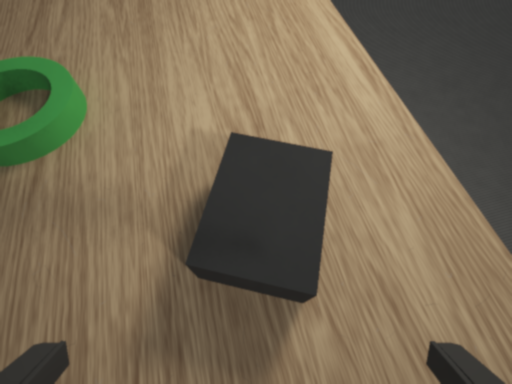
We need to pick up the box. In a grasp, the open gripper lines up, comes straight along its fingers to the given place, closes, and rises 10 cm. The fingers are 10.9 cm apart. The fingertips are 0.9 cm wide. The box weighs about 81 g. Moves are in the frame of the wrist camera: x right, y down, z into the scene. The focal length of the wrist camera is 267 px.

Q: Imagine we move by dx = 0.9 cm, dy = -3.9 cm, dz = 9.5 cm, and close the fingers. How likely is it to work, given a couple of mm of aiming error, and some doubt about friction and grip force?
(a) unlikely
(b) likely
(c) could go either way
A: b

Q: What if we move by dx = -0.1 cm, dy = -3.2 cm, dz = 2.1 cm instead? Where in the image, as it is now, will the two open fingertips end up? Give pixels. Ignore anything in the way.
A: (104, 235) and (389, 237)
